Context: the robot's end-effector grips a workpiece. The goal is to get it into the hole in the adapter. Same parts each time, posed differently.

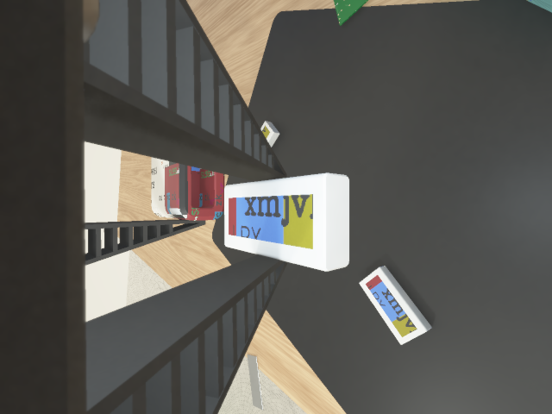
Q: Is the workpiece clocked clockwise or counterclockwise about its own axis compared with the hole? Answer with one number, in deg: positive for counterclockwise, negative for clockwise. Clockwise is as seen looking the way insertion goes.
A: 0
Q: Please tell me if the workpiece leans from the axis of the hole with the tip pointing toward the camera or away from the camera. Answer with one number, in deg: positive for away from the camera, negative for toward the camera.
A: 0
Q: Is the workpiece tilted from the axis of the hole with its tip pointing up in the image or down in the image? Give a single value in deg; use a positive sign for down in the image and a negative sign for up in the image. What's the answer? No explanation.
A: 0
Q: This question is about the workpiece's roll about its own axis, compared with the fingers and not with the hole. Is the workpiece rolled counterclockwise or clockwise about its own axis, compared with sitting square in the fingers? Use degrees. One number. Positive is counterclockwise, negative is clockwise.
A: 0
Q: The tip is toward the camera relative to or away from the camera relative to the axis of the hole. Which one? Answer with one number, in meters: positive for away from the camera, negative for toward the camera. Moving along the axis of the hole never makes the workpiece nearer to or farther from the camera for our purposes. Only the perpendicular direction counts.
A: 0.0038
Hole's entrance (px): x=203, y=180
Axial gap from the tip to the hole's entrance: 0.0284 m

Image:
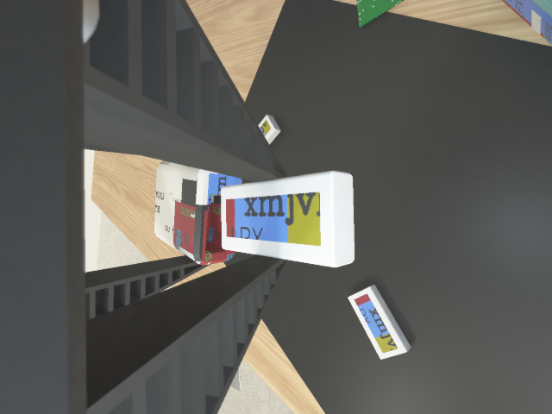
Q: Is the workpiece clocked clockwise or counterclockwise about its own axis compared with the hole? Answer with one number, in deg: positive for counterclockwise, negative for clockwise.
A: -1
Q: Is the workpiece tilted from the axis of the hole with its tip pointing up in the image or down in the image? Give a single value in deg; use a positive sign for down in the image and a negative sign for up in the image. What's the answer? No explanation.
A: 10
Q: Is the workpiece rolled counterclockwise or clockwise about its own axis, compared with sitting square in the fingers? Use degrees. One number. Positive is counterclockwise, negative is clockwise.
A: 0
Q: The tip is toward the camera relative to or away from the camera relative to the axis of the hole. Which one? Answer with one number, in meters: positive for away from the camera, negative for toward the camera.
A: -0.0041
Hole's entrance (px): x=219, y=224
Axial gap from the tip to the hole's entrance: 0.0148 m

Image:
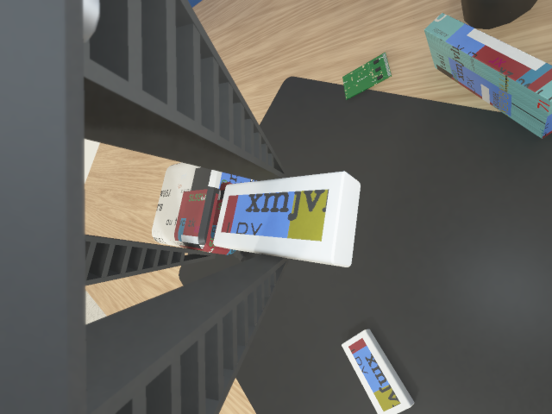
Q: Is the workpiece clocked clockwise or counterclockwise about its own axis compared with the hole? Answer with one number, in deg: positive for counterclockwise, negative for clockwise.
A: -2
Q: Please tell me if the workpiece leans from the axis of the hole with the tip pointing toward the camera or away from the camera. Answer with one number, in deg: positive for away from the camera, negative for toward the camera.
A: 0
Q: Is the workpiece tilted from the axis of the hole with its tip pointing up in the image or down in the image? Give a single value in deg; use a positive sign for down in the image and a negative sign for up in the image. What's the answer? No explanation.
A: 0
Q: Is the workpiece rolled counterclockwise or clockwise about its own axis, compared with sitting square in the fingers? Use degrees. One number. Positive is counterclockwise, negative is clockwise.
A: -16
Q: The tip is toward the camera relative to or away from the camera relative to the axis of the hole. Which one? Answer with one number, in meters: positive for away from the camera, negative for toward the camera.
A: -0.0080
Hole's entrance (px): x=227, y=212
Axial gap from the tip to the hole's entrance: 0.0132 m

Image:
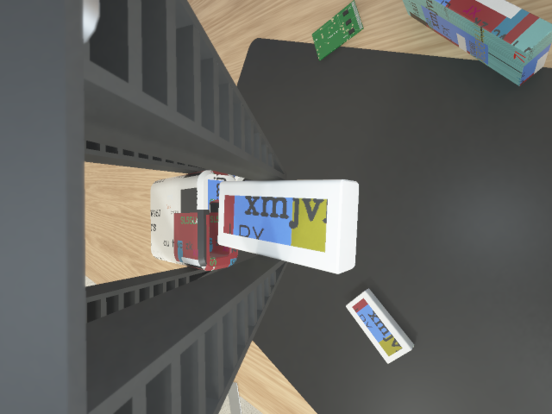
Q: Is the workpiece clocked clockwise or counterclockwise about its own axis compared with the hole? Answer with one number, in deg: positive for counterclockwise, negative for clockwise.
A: 0
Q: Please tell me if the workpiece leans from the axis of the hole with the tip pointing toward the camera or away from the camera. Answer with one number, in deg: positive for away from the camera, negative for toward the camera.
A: 0
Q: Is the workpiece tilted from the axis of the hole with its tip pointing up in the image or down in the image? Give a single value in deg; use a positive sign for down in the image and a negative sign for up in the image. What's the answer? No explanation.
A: -5
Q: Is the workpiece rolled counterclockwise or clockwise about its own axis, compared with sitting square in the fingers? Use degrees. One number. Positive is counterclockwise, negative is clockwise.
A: 0
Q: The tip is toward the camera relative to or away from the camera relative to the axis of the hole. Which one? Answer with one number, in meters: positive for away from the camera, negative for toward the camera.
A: -0.0098
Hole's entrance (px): x=220, y=228
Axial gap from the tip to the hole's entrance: 0.0198 m

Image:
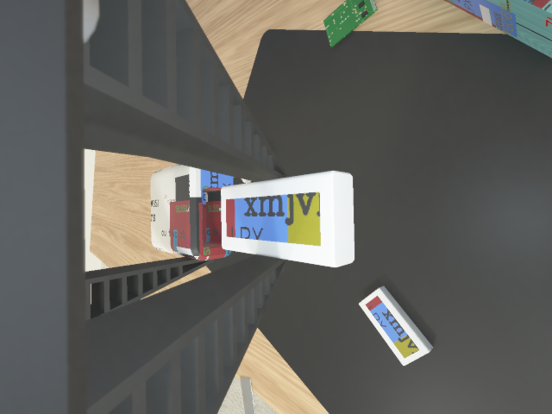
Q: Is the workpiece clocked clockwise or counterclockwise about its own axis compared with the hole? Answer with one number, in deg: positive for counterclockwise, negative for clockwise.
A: 0
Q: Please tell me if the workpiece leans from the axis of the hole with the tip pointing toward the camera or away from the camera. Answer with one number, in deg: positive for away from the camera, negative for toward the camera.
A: 0
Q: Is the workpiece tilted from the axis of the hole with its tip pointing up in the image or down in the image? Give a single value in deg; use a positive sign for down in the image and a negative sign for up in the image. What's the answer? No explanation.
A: 0
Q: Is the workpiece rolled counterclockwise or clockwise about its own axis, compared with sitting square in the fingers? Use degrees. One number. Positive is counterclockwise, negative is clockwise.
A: 0
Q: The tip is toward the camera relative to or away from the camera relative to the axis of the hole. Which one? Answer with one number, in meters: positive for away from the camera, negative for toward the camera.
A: 0.0000
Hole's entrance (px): x=214, y=217
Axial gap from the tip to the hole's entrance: 0.0171 m

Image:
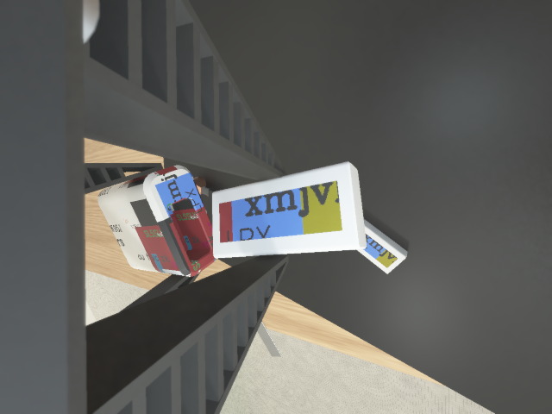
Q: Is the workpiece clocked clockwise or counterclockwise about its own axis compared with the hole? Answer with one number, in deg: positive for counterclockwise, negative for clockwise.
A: -29
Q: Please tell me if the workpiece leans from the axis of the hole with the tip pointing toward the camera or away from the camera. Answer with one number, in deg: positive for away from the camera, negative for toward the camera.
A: -9
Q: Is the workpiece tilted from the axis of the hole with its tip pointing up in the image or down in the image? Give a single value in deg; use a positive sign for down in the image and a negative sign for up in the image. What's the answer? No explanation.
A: 4
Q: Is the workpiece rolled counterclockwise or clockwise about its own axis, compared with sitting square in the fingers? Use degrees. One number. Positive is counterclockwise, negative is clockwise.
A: -7
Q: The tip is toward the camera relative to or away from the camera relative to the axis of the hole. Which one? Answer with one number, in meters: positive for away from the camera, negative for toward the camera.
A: 0.0035
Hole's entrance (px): x=191, y=230
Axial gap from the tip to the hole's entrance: 0.0209 m

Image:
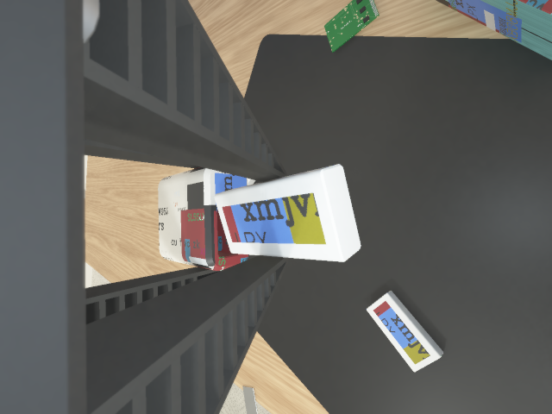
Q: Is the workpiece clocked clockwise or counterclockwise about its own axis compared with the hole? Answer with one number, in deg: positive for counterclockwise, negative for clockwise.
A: 16
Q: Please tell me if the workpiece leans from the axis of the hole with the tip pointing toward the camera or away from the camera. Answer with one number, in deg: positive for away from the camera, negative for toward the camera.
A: 2
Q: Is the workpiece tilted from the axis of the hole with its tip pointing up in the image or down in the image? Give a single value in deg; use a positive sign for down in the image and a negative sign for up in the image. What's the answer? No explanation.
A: 2
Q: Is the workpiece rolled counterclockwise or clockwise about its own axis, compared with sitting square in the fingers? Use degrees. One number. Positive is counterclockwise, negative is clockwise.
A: 16
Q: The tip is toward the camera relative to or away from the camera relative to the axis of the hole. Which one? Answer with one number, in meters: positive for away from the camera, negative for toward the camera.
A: -0.0031
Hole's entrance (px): x=229, y=225
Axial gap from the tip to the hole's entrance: 0.0070 m

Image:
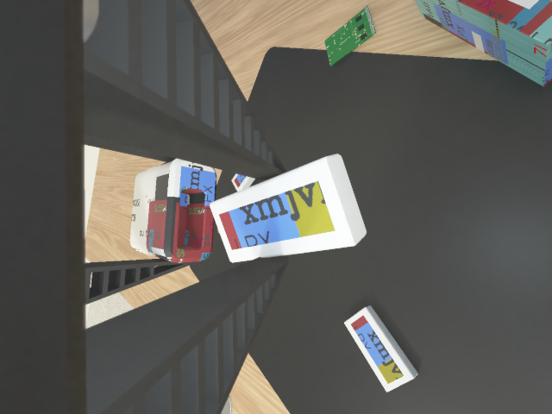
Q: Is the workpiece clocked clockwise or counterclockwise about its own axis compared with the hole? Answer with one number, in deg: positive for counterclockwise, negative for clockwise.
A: 21
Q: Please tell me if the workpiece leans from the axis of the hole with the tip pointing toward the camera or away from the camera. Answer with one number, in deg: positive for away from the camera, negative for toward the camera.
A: -4
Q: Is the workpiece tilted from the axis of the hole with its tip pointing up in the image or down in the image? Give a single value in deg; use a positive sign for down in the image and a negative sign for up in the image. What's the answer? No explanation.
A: 12
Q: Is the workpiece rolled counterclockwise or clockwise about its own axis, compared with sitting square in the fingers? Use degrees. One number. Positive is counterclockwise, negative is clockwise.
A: 15
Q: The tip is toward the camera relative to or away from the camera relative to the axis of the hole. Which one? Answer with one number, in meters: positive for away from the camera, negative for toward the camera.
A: 0.0087
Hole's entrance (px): x=192, y=219
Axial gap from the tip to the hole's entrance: 0.0241 m
